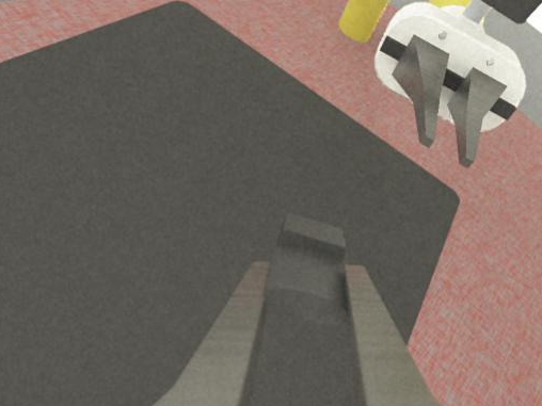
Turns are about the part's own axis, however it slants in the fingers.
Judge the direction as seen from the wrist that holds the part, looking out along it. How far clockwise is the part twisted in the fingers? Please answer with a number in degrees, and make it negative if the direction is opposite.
16
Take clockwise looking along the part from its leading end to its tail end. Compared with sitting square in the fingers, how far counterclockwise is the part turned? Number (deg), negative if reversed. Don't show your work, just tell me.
16
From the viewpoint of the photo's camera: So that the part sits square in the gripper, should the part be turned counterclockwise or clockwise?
counterclockwise
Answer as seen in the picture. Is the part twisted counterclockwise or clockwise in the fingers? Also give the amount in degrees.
clockwise, 16°
